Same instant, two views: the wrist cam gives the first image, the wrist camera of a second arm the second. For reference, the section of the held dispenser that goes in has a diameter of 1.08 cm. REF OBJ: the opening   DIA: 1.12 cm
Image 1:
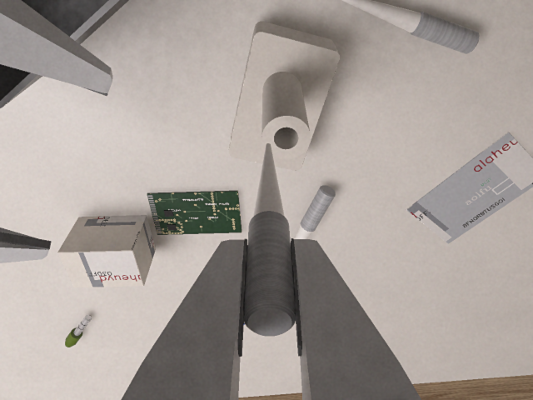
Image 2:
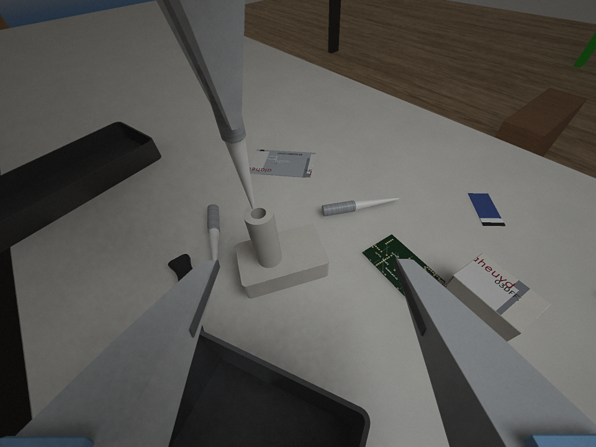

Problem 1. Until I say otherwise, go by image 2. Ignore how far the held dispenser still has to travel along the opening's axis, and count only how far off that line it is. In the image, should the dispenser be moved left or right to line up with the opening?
Right
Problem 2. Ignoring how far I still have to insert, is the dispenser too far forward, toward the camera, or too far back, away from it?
It's too far forward.
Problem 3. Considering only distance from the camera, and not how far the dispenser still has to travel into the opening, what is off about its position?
It is too close to the camera
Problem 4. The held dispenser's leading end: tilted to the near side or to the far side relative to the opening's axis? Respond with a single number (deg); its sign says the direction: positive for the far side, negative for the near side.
0
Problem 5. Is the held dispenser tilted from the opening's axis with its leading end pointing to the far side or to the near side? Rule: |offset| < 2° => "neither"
neither
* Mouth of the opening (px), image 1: x=286, y=138
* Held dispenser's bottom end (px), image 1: x=268, y=145
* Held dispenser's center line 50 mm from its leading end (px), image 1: x=268, y=221
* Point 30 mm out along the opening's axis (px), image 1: x=289, y=174
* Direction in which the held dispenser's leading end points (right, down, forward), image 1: [0.00, -0.59, 0.81]
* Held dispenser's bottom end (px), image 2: x=253, y=207
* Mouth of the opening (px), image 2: x=258, y=213
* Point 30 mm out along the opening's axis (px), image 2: x=250, y=181
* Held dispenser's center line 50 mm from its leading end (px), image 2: x=235, y=140
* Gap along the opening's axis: 15.1 mm
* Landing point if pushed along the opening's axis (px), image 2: x=257, y=222
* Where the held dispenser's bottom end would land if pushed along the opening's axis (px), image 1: x=268, y=129
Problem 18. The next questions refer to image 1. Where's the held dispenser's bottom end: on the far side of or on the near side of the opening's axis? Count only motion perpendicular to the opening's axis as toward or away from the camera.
Near side
